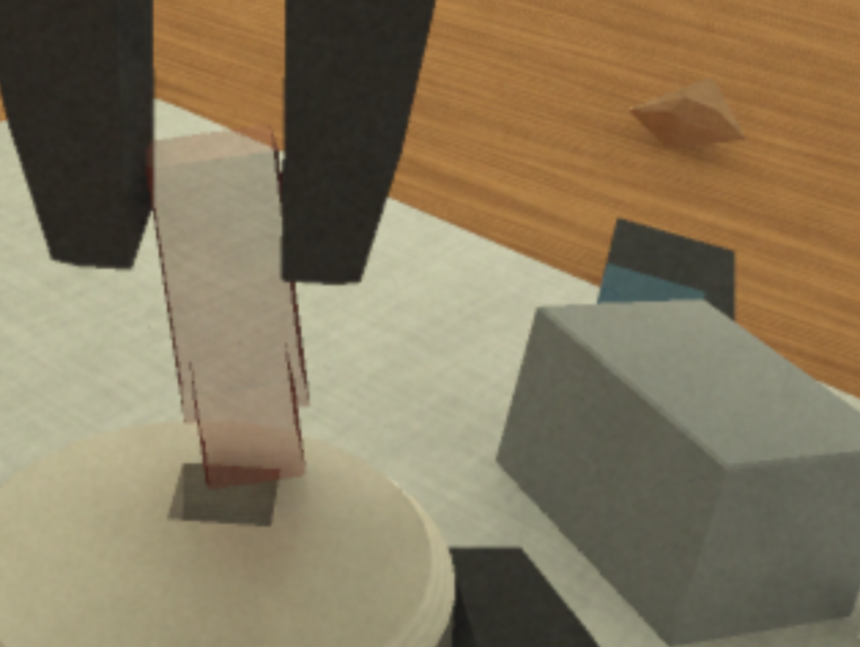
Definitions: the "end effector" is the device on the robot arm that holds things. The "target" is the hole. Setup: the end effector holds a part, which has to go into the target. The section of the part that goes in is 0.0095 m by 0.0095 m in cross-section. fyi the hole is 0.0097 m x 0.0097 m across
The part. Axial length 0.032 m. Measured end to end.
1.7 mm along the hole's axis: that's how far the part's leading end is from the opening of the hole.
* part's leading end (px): [253, 458]
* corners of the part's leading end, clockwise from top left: [205, 442], [293, 429], [303, 476], [209, 489]
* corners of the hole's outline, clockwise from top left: [182, 462], [280, 469], [271, 526], [166, 519]
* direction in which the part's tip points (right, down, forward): [0.13, 0.96, 0.25]
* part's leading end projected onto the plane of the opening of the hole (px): [252, 473]
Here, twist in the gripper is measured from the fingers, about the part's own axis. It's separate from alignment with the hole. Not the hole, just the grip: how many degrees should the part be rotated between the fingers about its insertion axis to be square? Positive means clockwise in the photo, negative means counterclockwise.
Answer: 11°
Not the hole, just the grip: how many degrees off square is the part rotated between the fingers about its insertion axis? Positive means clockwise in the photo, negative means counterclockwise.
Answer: -11°
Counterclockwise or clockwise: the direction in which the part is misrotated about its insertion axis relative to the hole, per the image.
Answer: counterclockwise
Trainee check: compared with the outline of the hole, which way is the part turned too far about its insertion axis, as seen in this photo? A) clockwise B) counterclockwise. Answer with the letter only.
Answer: B
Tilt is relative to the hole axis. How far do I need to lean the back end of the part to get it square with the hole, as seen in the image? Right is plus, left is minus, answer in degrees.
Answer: 7°
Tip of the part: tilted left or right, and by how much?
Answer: Right by 7°
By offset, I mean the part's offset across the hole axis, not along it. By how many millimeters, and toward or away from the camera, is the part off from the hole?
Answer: 3 mm away from the camera.
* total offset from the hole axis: 4 mm
